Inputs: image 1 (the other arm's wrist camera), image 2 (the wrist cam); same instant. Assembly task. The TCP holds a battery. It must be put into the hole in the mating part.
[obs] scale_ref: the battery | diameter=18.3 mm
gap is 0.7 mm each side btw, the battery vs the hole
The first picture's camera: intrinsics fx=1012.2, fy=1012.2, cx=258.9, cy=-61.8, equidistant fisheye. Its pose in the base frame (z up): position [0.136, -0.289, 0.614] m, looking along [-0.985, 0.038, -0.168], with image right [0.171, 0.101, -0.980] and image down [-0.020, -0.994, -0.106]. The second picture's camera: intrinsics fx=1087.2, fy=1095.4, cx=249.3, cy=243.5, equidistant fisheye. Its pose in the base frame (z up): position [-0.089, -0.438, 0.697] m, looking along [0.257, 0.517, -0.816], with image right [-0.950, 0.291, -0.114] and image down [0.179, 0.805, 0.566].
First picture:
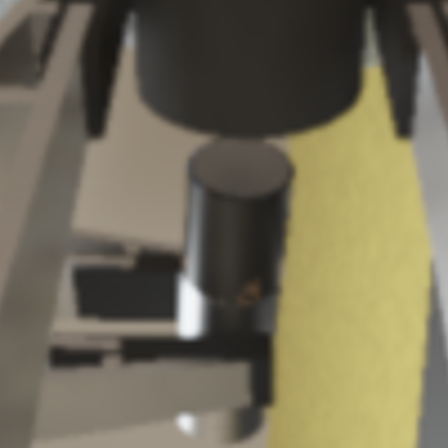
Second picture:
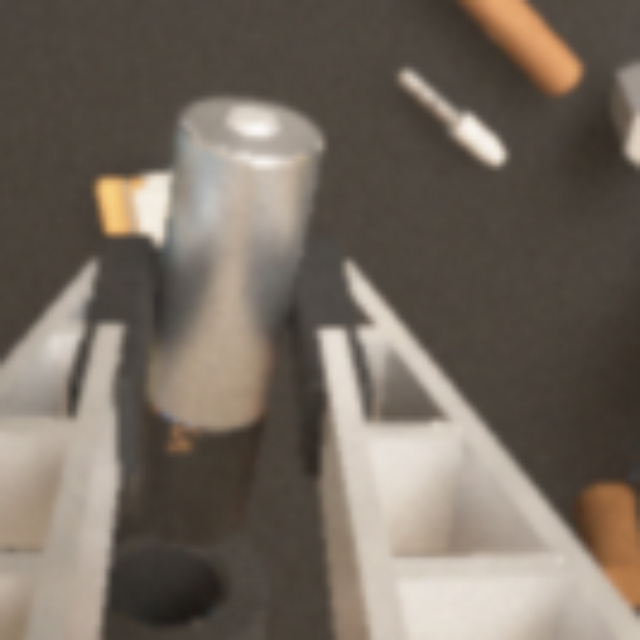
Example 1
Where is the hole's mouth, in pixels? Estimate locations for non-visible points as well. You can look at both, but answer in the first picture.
(250, 83)

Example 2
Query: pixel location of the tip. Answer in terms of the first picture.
(241, 166)

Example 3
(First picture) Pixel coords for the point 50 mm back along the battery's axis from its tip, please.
(226, 365)

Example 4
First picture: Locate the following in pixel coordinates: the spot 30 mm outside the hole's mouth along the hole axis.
(249, 238)

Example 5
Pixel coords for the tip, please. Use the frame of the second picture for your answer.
(187, 506)

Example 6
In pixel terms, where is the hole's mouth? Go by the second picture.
(163, 578)

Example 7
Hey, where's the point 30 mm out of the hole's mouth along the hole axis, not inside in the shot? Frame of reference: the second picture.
(168, 436)

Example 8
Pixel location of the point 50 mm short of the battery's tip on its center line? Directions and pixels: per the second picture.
(233, 230)

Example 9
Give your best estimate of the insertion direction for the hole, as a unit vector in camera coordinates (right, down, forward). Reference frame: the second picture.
[-0.07, 0.89, 0.45]

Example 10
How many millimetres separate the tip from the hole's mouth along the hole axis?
17.4 mm

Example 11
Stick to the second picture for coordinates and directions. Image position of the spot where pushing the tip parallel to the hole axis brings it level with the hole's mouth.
(183, 585)

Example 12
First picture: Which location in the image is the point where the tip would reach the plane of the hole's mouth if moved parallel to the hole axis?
(241, 73)

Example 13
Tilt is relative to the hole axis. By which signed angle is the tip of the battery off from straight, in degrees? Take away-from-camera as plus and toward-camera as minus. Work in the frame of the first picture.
-5°

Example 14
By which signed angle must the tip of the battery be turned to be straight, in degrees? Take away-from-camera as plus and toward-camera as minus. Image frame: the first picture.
+5°

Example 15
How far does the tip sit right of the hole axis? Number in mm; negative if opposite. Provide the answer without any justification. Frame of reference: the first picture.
-1.4

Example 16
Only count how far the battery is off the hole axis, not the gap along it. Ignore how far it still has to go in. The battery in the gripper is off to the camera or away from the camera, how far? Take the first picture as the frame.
Away from the camera, 3.5 mm.

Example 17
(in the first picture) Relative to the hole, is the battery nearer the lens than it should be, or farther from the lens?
Farther
